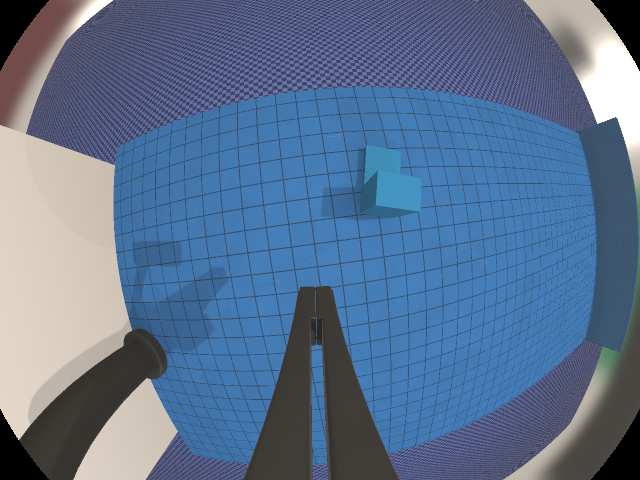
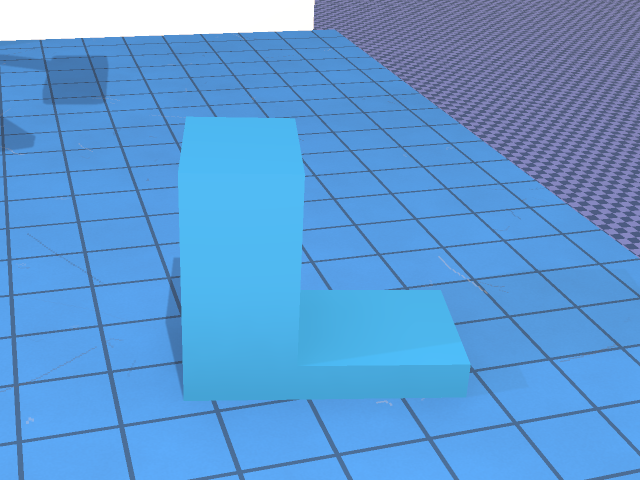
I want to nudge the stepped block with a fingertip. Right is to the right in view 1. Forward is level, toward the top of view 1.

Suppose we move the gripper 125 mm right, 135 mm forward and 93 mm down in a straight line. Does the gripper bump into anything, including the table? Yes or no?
No
